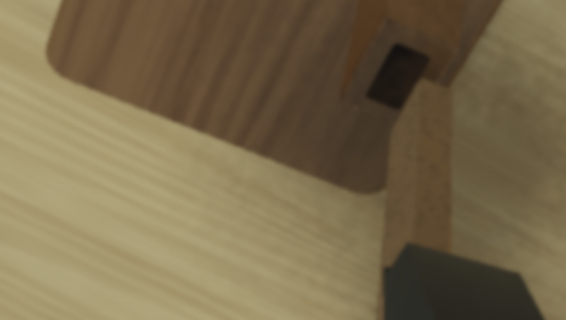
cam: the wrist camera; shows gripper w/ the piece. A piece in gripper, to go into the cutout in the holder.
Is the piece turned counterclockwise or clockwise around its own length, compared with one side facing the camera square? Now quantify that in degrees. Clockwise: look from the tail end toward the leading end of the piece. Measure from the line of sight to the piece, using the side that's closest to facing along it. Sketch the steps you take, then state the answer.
Across its leading end, its midline runs from (405, 105) to (438, 119)
Square to the camera, that would run from (403, 111) to (440, 113)
So it's rolled about 23° clockwise
Answer: 23° clockwise
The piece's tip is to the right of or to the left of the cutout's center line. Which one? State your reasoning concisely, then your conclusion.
Leading end at (421, 112), cutout at (397, 77)
Gap along the axis ≈ 2.8 mm
Pushed straight in, it lands at (424, 96)
Its miss has a component of 29.1 px right
Scale that way ≈ 9.17 px/mm
Offset = 29.1 / 9.17 = 3.2 mm
Answer: Right
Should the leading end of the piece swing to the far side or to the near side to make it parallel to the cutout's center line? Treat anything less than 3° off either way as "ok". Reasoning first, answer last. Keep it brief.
Leading end at (421, 112)
20 mm back along its center line: (416, 222)
If it were straight, that would be at (404, 240)
The difference has a component of 18.2 px to the near side
At about 7.43 px/mm, that's 18.2 / 7.43 = 2.4 mm
Its tail end leans asin(2.4 / 20) = 7° that way, so its leading end points to the far side
Answer: Near side
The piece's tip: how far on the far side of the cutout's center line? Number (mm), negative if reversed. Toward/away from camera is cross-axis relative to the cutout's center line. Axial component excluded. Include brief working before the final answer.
Leading end at (421, 112), cutout at (397, 77)
Gap along the axis ≈ 2.8 mm
Pushed straight in, it lands at (424, 96)
Its miss has a component of 14.9 px to the far side
Scale that way ≈ 7.26 px/mm
Offset = 14.9 / 7.26 = 2.1 mm
Answer: 2.1
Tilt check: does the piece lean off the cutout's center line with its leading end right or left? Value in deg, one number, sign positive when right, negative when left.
-2
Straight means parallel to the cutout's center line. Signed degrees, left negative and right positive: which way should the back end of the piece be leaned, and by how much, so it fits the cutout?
-2°
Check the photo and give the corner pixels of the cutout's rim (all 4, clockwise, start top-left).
(394, 41), (431, 57), (399, 111), (363, 96)
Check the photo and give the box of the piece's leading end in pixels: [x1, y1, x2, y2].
[389, 76, 454, 147]
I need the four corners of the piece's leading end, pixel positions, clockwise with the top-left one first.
(420, 76), (454, 90), (422, 147), (389, 133)
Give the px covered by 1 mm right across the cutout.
9.2
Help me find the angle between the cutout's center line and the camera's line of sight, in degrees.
38
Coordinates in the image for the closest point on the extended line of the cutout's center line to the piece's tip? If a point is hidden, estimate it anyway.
(394, 93)
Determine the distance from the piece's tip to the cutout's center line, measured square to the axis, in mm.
3.8
